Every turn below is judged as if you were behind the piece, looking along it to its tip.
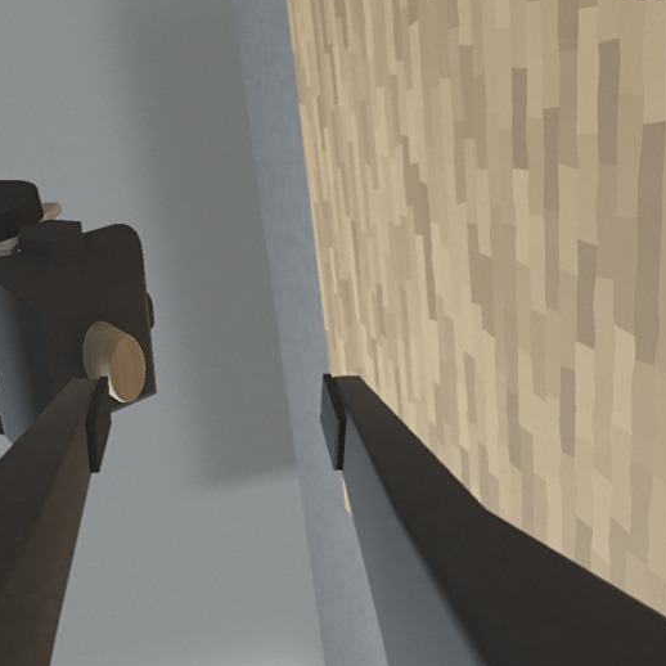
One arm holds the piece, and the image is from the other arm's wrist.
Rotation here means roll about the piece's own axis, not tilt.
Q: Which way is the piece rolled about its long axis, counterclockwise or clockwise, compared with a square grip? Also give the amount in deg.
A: Counterclockwise, 6°

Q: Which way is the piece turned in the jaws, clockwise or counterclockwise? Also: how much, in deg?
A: Counterclockwise, 6°
